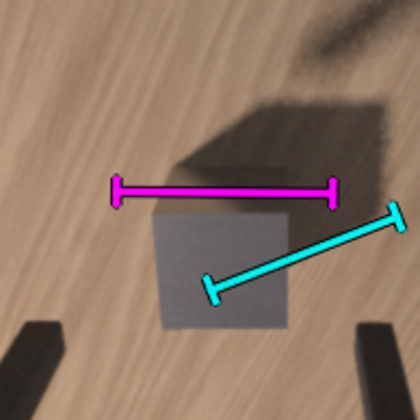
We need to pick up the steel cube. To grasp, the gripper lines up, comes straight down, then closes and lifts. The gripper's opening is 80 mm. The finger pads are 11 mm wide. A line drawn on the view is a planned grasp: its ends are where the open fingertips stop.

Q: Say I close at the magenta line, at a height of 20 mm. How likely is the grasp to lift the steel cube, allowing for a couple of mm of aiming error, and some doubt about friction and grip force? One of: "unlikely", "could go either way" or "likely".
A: likely
